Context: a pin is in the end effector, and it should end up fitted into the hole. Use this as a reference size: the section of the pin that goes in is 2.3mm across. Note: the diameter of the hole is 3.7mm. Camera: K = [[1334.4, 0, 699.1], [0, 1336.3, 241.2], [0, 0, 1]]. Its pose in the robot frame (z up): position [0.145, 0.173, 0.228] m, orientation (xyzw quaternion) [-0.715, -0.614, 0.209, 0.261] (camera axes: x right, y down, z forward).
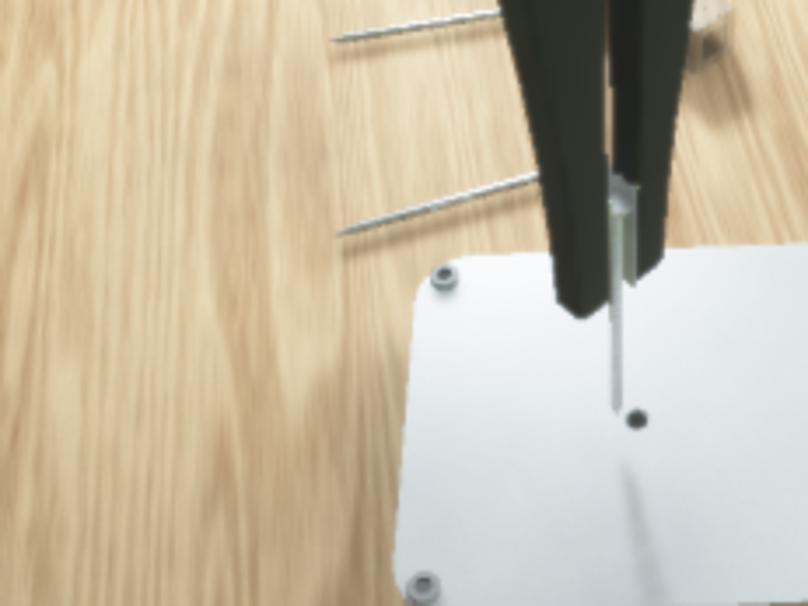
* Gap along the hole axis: 3.8 mm
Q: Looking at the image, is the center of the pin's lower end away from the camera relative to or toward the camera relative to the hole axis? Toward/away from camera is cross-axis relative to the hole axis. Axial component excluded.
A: Toward
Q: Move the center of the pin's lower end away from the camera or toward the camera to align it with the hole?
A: Away
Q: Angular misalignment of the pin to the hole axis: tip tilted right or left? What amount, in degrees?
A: Left, 1 degree
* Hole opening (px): (636, 419)
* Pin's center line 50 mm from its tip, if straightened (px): (608, 238)
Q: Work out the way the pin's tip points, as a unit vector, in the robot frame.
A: [0.06, -0.03, -1.00]
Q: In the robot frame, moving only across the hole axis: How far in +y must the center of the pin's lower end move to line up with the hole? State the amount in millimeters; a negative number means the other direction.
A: 3.6
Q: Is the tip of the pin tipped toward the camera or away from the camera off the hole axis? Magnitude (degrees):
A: Toward, 3 degrees
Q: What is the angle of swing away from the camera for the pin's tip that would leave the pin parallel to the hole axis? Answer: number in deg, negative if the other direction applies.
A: 3
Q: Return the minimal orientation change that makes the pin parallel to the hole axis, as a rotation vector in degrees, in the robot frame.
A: [2, 3, 0]
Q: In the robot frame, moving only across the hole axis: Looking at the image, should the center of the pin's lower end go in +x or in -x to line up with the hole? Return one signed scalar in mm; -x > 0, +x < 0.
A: 0.9
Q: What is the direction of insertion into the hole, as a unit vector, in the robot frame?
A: [0.00, 0.00, -1.00]
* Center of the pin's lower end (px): (616, 415)
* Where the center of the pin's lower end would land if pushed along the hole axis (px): (617, 426)
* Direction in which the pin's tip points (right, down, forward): [-0.04, 0.67, 0.74]
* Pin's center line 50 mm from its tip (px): (615, 223)
